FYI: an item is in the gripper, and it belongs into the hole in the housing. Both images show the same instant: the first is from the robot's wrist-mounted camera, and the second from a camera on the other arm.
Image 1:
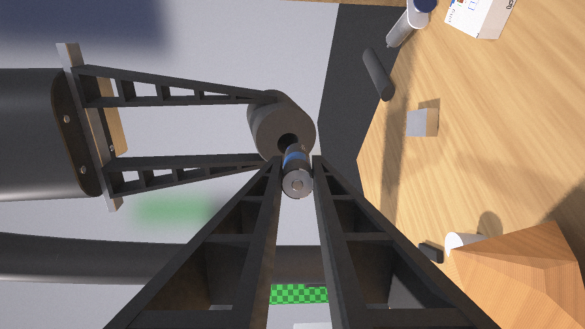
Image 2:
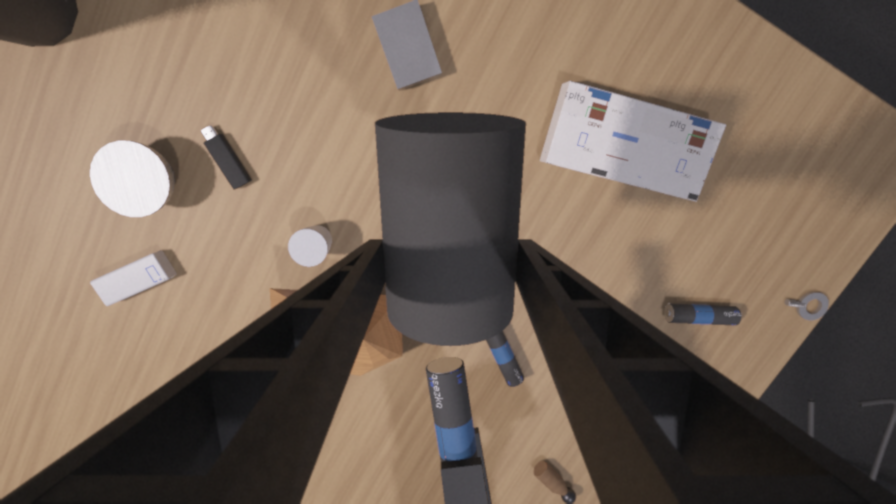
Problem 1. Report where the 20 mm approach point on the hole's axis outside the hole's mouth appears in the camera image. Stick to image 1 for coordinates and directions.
[295, 155]
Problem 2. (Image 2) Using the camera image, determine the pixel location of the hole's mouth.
[437, 307]
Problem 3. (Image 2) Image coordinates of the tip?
[444, 364]
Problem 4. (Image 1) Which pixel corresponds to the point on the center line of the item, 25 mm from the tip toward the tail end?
[297, 167]
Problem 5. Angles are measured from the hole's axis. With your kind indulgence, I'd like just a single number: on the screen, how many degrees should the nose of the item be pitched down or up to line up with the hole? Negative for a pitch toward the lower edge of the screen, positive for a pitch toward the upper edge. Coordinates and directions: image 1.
+8°
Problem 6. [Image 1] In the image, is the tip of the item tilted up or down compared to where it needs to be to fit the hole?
down
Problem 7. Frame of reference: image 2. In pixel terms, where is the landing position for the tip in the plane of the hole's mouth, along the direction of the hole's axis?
[444, 307]
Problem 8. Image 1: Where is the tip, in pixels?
[297, 154]
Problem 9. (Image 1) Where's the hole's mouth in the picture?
[288, 143]
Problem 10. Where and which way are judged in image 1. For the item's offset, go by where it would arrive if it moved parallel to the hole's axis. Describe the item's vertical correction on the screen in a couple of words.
Move it down
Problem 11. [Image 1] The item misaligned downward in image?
No
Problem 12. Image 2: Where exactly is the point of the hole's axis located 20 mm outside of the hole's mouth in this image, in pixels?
[438, 354]
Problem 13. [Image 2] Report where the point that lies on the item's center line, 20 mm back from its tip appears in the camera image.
[452, 414]
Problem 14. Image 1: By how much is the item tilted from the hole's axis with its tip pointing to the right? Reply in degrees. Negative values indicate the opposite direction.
14
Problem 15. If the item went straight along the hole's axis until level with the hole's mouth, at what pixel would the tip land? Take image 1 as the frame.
[288, 140]
